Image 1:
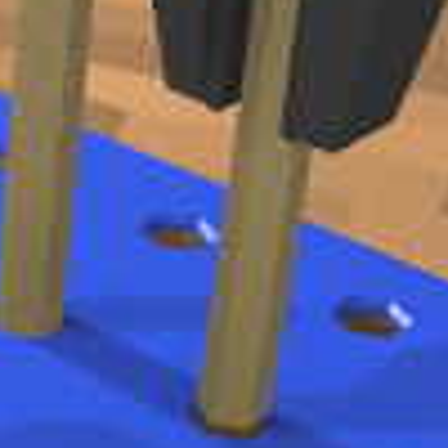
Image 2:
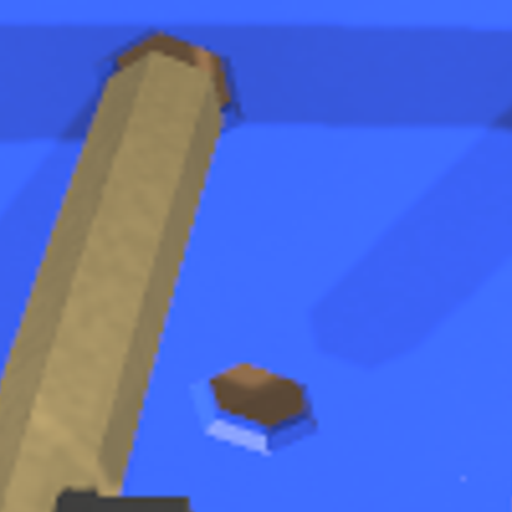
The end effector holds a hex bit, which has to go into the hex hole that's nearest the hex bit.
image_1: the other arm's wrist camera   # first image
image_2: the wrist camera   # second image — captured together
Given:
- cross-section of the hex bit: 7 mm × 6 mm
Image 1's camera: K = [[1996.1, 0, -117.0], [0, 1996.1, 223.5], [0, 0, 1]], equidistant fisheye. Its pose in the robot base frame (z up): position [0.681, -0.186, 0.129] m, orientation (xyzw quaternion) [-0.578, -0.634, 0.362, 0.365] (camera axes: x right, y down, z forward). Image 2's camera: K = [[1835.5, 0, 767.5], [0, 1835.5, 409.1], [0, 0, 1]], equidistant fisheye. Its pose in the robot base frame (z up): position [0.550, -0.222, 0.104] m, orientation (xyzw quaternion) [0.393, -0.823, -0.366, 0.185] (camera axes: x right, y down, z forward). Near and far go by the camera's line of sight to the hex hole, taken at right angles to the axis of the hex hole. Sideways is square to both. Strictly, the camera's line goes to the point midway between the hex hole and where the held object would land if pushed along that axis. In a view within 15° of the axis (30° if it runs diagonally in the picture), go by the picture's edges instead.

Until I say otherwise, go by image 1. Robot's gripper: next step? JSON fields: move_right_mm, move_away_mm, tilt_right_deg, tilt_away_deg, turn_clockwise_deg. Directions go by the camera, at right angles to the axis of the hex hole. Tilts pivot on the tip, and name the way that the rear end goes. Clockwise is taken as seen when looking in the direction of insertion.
{"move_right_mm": 0.0, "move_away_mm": 0.0, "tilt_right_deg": 0, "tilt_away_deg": 0, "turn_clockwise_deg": 0}
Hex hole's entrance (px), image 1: (231, 414)
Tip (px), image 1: (231, 413)
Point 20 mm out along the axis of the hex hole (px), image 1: (260, 230)
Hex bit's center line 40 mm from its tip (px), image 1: (291, 23)
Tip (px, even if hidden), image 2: (167, 95)
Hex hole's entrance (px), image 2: (169, 93)
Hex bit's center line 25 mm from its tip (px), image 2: (59, 438)
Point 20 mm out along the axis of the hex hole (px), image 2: (82, 354)
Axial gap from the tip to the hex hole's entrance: 0 mm
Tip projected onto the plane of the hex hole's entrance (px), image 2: (168, 93)
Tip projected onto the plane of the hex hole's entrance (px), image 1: (231, 414)
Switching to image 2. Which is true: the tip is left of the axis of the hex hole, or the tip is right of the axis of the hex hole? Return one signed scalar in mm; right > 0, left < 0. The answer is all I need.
0
